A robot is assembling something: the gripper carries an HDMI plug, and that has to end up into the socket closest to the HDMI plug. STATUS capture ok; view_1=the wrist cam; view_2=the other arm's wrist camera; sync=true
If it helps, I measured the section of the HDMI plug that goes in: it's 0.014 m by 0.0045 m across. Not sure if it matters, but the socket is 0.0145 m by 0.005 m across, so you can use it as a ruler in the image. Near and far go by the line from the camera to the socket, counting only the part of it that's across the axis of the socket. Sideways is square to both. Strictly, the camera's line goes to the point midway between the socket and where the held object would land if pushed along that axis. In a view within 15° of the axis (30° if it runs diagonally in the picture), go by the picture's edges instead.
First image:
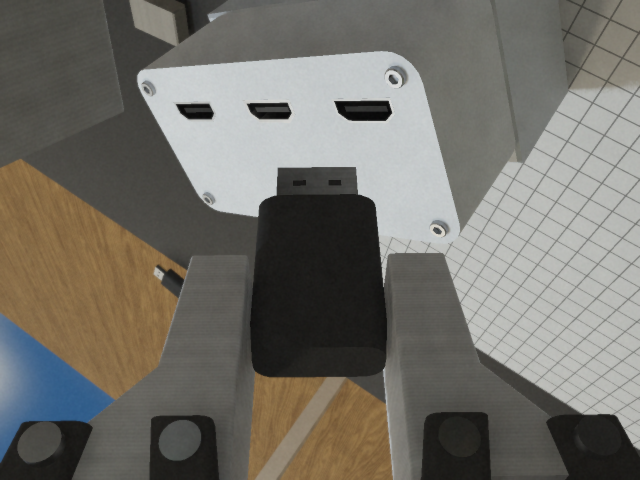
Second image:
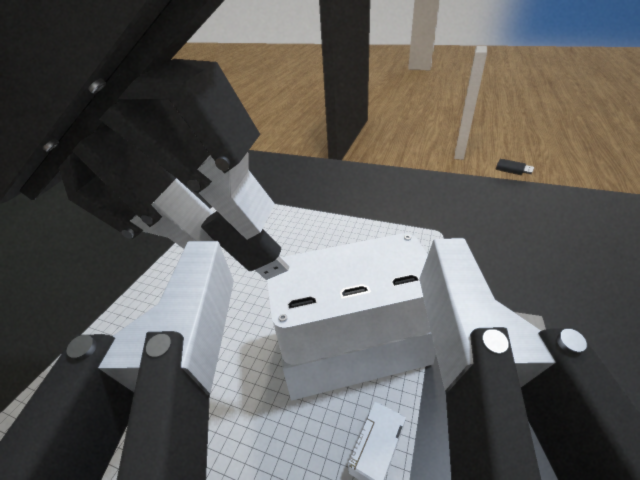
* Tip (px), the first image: (317, 175)
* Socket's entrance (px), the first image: (363, 110)
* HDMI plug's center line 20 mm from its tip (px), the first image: (317, 261)
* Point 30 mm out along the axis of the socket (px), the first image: (285, 192)
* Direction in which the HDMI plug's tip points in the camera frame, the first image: [-0.01, -0.76, 0.65]
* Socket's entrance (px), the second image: (302, 302)
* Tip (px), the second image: (278, 272)
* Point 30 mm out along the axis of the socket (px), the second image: (295, 260)
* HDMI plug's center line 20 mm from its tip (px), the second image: (248, 243)
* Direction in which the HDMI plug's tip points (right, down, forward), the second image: [0.59, 0.67, 0.44]
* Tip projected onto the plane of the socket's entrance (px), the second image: (286, 311)
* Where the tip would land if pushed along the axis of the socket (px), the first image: (392, 95)
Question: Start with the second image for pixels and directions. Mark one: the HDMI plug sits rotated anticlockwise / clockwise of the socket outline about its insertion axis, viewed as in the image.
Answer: clockwise
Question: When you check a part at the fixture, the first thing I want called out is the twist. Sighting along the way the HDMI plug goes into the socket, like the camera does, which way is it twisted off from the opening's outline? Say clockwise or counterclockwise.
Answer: clockwise
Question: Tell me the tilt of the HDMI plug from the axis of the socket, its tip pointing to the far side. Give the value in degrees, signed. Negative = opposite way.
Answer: -14
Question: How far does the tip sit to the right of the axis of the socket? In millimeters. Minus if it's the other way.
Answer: -8.5
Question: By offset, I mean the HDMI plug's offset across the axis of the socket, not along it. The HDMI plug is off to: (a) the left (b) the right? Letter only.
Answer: a
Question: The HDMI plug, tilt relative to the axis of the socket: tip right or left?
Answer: Right
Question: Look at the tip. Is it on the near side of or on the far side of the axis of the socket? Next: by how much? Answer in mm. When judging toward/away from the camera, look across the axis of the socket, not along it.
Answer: Near side, 3.7 mm
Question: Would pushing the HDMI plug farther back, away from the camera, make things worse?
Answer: No
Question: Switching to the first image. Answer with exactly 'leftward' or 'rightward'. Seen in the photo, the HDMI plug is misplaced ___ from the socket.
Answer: rightward
